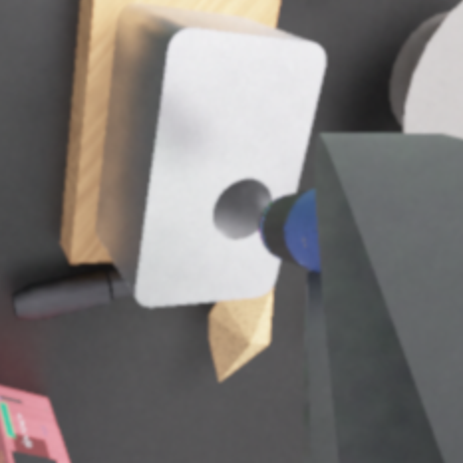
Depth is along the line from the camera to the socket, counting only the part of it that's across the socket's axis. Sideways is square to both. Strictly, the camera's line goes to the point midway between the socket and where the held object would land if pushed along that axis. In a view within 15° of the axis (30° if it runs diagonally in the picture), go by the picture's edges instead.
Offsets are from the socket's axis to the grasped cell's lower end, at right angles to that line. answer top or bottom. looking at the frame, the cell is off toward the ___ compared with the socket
top
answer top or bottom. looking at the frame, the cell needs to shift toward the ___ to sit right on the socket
bottom
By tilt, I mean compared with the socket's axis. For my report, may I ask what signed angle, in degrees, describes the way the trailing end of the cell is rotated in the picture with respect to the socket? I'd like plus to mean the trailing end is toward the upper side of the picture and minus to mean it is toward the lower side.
+6°
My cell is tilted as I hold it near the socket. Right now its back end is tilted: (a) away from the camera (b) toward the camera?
b
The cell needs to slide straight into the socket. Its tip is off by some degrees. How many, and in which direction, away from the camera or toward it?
32 degrees, away from the camera.
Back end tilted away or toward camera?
toward
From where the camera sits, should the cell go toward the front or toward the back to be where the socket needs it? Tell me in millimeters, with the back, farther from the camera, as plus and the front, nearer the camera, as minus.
+7.6 mm
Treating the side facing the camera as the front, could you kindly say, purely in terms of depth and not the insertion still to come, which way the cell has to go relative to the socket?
Toward the back
